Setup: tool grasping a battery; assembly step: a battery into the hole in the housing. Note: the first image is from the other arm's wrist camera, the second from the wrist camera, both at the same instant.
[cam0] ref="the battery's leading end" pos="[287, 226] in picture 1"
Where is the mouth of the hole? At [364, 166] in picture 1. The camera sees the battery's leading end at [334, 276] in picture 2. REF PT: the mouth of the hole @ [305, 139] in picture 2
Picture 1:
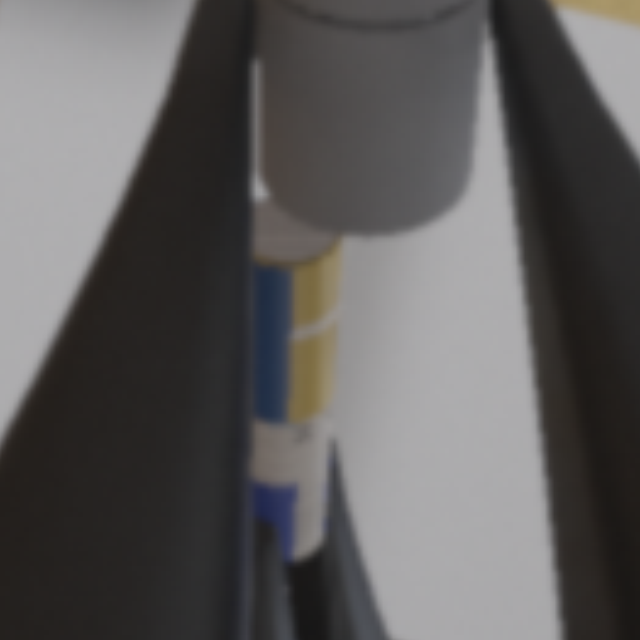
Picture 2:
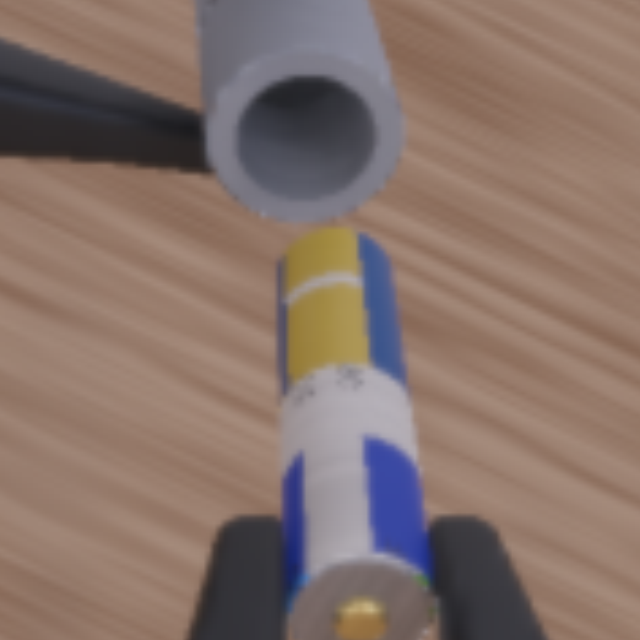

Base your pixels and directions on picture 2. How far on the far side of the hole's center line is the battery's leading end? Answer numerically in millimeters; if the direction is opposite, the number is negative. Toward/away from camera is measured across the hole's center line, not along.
+8.1
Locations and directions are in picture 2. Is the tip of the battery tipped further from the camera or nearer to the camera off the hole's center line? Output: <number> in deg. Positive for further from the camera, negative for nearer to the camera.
+1
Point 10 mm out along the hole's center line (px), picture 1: [360, 250]
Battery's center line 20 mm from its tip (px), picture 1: [282, 378]
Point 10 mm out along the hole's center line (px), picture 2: [316, 191]
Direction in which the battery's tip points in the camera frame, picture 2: [0.02, -0.59, 0.81]
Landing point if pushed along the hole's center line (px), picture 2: [321, 213]
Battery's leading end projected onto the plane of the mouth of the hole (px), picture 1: [287, 131]
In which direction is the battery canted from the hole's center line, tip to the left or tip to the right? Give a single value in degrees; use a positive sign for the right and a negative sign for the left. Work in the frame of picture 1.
+1
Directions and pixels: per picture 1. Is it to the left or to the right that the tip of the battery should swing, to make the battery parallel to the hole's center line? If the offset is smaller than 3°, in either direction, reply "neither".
neither
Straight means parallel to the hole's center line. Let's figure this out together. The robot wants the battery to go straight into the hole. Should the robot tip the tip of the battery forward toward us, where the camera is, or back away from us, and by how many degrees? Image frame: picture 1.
Forward toward us, 3 degrees.
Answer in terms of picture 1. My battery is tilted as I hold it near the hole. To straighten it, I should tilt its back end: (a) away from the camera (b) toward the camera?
a
